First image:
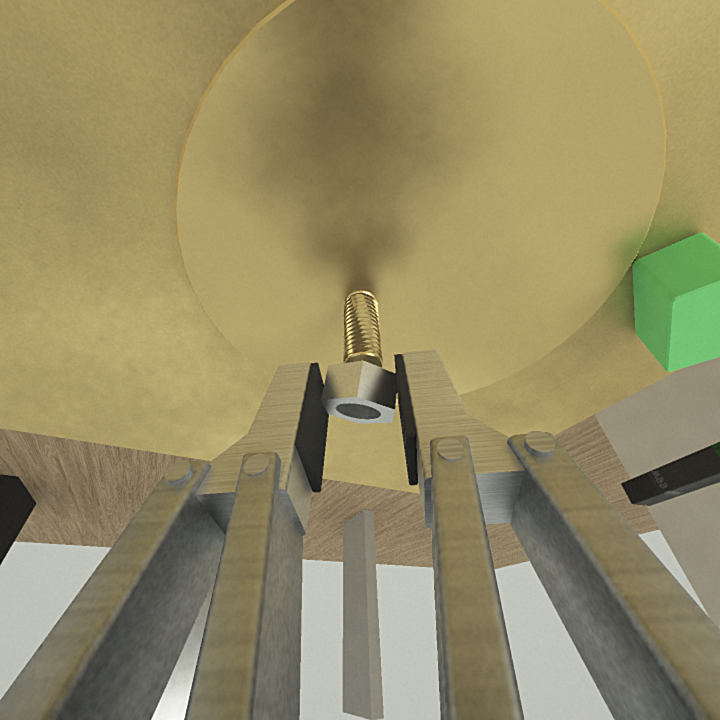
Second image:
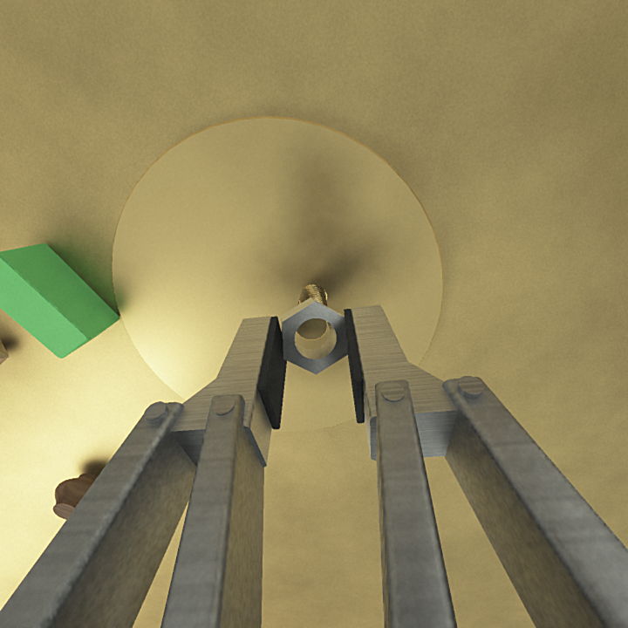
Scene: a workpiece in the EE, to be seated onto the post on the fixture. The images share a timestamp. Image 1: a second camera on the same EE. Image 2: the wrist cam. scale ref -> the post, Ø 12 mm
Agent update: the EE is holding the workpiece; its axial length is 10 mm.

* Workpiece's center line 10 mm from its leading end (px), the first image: (358, 411)
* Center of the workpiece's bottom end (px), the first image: (363, 377)
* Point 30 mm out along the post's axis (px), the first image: (367, 465)

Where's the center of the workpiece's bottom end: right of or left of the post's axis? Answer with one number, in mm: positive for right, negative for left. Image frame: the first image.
-0.1
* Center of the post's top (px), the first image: (363, 366)
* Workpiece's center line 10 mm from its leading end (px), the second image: (315, 338)
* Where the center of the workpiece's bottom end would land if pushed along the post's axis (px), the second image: (311, 325)

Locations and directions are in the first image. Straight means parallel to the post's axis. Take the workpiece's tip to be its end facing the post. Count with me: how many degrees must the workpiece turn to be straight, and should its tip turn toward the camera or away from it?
13.3 degrees, away from the camera.

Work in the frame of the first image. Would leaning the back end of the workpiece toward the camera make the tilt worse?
No
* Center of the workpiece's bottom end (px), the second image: (310, 331)
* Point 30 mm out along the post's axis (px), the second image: (306, 378)
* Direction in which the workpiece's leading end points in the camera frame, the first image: [0.15, -0.88, 0.45]
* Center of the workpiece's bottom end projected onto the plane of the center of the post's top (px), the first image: (362, 366)
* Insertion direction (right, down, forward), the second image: [0.03, -0.40, 0.92]

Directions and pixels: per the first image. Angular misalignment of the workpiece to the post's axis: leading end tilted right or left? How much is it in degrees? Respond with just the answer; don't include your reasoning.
Right, 10.5°
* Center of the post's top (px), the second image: (311, 325)

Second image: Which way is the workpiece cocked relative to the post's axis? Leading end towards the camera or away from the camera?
Away

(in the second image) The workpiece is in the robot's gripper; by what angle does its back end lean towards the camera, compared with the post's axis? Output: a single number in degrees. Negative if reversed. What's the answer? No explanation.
+14.4

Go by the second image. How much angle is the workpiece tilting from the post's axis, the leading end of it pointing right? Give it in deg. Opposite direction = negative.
-8.9
